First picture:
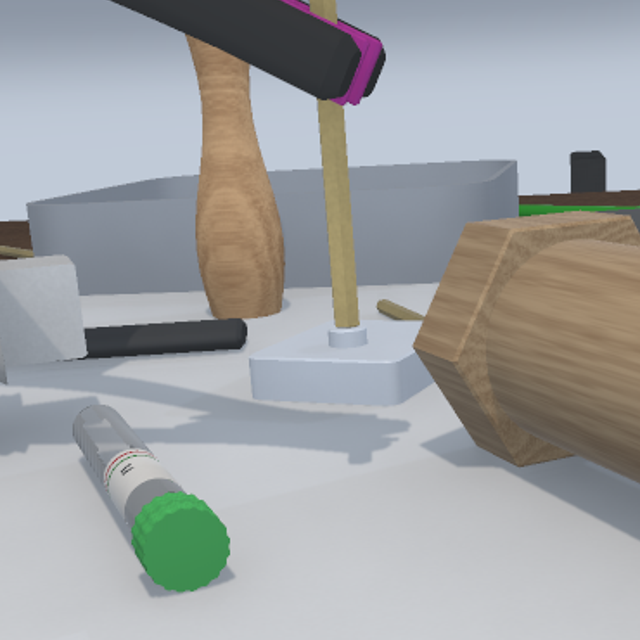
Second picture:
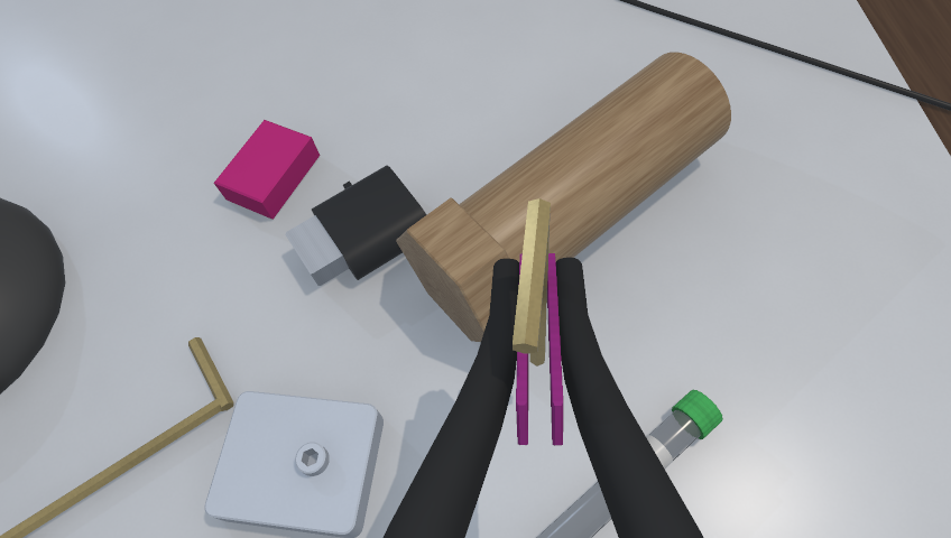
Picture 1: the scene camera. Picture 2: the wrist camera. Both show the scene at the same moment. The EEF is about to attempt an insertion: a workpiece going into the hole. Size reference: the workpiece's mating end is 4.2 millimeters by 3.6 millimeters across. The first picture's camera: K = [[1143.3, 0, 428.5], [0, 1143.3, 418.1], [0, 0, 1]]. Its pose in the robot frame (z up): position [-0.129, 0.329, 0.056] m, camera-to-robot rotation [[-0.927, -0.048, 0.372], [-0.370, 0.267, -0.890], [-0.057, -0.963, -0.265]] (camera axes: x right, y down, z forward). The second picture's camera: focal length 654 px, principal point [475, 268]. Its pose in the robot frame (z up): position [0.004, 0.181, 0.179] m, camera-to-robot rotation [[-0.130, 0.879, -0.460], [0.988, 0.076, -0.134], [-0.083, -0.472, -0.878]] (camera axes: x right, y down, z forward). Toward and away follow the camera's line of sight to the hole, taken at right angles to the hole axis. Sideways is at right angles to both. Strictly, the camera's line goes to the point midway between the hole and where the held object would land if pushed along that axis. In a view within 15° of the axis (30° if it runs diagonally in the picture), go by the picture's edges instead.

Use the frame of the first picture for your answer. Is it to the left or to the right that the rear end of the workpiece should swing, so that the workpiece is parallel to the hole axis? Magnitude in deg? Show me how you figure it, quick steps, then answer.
Leading end at [347, 325]
30 mm back along its center line: [331, 120]
If it were straight, that would be at [331, 120]
The difference has a component of 0.2 px to the right
At about 6.98 px/mm, that's 0.2 / 6.98 = 0.0 mm
Its rear end leans asin(0.0 / 30) = 0° that way
Answer: 0°

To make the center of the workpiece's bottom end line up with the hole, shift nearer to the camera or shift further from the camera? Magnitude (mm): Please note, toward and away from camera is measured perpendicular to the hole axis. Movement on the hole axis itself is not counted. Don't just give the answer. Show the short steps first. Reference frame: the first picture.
The first picture: leading end at [347, 325], hole at [346, 326]
The second picture: leading end at [537, 358], hole at [309, 457]
Let g be the gap along the axis, d the offset away from the first picture's camera, and s the offset to the right in the first picture
s ≈ 0.1 mm
In the first picture it looks 0.1 mm out along the axis: 0.98 g + 0.18 d = 0.1
In the second picture it looks -49.3 mm across the axis (down is positive): 0.79 d - 0.61 s = -49.3
Solving: g = 11.6 mm, d = -62.3 mm
Answer: 62.3 mm further

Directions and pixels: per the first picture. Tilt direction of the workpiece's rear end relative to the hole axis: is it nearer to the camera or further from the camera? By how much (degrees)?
0°
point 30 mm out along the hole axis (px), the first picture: [335, 178]
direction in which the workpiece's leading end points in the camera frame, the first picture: [0.06, 0.96, 0.27]
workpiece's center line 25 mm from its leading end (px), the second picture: [537, 317]
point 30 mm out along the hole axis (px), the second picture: [267, 426]
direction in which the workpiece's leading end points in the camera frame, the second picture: [0.08, 0.47, 0.88]
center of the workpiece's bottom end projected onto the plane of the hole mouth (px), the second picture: [537, 374]
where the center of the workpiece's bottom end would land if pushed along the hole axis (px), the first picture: [353, 401]

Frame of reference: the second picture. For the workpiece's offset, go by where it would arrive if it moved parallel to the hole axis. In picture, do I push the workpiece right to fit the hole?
No

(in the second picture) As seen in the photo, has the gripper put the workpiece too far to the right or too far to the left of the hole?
It has put it too far to the right.

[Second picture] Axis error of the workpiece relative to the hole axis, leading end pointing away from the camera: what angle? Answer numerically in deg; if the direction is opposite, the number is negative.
0
